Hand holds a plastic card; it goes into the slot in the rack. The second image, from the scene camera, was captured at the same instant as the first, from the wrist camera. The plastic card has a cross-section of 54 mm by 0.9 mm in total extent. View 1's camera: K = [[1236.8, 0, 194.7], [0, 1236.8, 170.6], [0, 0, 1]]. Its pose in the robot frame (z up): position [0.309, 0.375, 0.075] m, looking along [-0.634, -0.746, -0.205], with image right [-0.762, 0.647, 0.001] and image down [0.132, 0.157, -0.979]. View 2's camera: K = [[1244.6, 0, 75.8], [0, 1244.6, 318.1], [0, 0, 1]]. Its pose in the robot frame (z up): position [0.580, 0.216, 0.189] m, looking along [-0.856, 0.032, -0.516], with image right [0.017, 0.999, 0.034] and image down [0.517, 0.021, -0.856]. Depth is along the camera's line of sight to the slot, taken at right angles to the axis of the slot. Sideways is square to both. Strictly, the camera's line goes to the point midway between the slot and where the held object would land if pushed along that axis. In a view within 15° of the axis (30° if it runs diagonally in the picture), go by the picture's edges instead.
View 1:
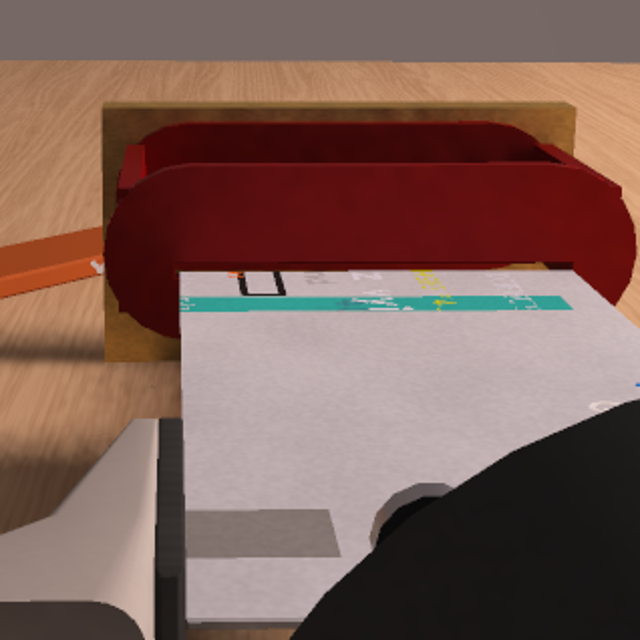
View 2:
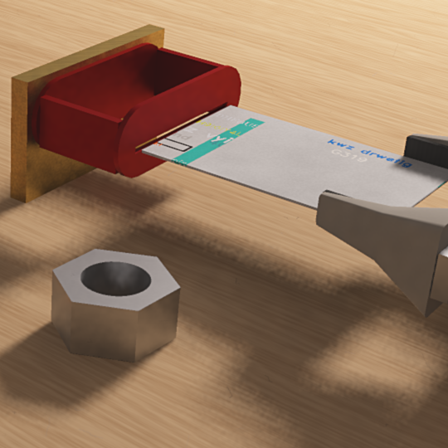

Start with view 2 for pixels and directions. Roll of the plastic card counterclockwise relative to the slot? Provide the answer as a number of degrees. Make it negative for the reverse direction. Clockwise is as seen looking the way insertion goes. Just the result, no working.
0

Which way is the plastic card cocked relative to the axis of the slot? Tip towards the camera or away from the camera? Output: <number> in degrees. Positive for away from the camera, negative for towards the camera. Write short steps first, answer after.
If it were straight, the plastic card would be seen about 60° from end-on
It's seen about 60° from end-on
Its rear end leans 60 - 60 = 0°
Answer: 0

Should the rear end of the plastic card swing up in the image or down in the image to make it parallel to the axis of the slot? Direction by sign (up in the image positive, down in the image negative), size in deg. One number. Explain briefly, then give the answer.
Tip at (187, 127)
50 mm back along its center line: (317, 168)
If it were straight, that would be at (316, 169)
The difference has a component of 1.0 px up in the image
At about 3.17 px/mm, that's 1.0 / 3.17 = 0.3 mm
Its rear end leans asin(0.3 / 50) = 0° that way
Answer: 0
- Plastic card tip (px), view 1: (376, 273)
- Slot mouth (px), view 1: (373, 270)
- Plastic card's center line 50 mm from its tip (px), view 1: (458, 417)
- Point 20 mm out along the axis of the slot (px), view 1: (399, 316)
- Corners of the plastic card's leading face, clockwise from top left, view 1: (189, 271), (562, 270), (561, 276), (189, 277)
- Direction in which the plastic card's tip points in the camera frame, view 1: [-0.02, -0.20, 0.98]
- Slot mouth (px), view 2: (183, 126)
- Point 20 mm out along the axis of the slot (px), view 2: (233, 142)
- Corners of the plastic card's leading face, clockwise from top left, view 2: (143, 148), (228, 106), (227, 108), (143, 151)
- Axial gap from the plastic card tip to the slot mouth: 1.6 mm
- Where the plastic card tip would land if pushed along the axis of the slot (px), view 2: (183, 126)
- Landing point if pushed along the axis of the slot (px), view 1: (374, 270)

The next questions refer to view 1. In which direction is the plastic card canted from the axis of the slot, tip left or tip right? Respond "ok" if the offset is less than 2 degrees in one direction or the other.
ok
